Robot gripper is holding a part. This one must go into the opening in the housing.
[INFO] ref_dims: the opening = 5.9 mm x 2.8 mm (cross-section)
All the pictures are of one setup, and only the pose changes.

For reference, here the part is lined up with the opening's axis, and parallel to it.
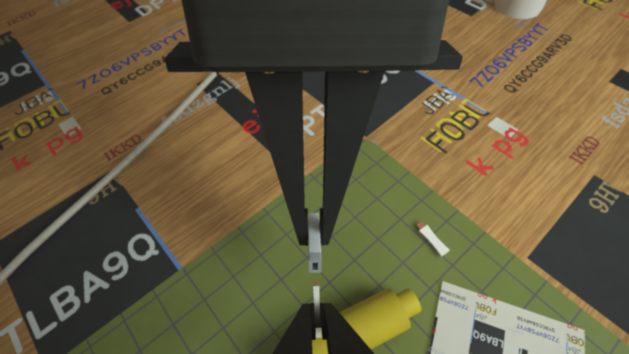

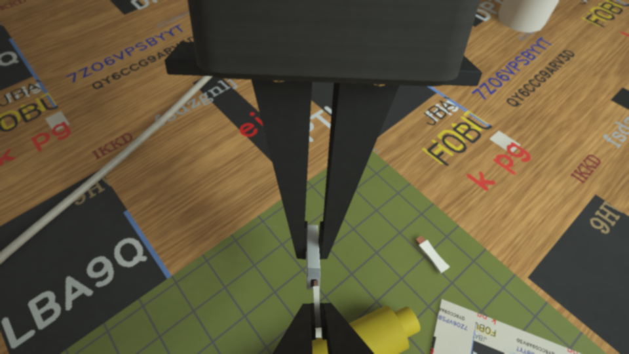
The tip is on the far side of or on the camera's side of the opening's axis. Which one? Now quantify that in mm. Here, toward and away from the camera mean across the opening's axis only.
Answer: 0.1 mm to the far side
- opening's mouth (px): (313, 283)
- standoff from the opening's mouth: 0.1 mm

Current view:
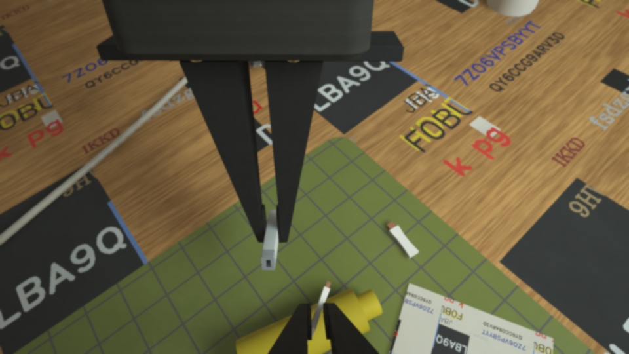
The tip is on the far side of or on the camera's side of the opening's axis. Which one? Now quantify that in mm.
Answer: 2.4 mm to the far side
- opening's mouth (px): (268, 263)
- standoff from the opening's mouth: 9.6 mm

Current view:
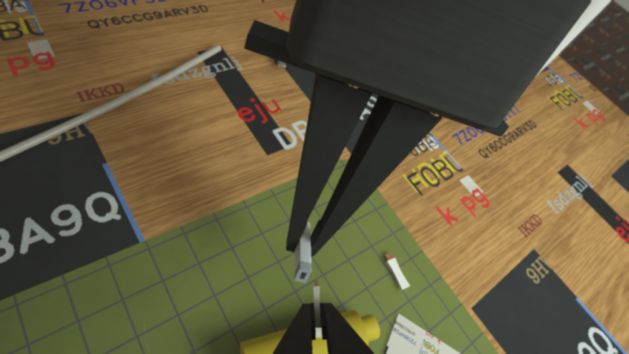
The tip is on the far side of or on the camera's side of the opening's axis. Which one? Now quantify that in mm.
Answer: 3.7 mm to the camera's side
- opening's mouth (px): (302, 276)
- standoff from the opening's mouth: 8.2 mm

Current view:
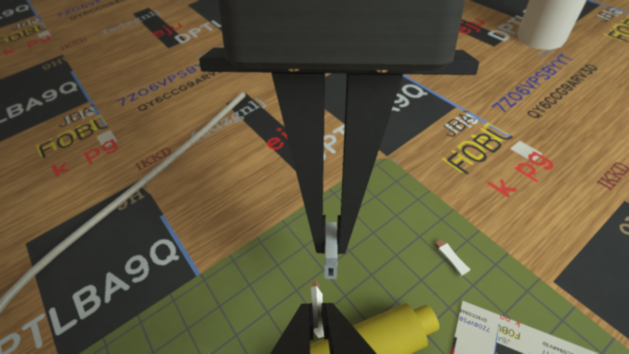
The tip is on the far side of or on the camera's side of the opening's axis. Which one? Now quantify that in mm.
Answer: 1.3 mm to the camera's side
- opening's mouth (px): (330, 272)
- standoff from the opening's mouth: 9.8 mm

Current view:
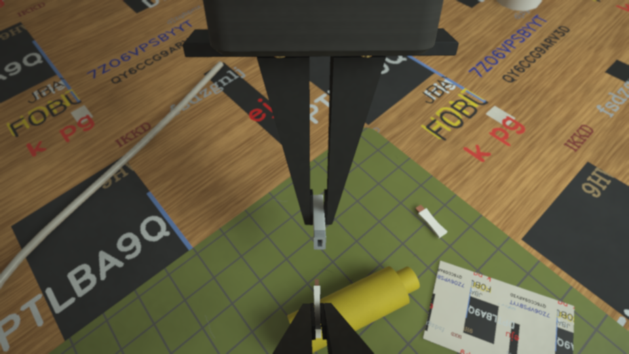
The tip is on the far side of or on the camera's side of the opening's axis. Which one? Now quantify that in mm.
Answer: 0.2 mm to the camera's side
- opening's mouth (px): (319, 243)
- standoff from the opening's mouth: 27.3 mm

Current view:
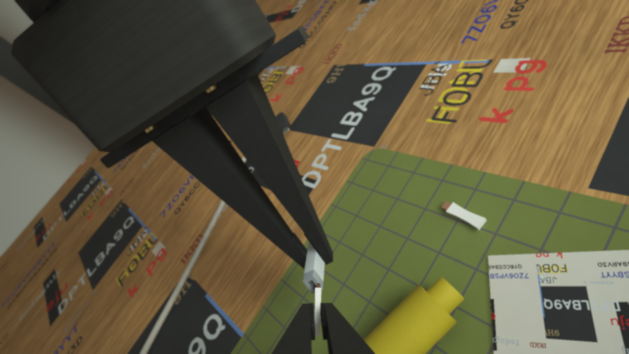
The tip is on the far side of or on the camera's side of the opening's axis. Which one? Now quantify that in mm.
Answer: 0.8 mm to the camera's side
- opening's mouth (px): (312, 285)
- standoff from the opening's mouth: 1.5 mm

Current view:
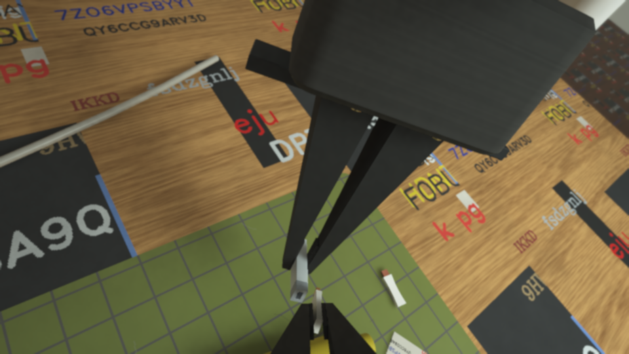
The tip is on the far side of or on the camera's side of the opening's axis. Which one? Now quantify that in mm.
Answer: 4.3 mm to the camera's side
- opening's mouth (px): (299, 295)
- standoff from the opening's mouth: 1.0 mm
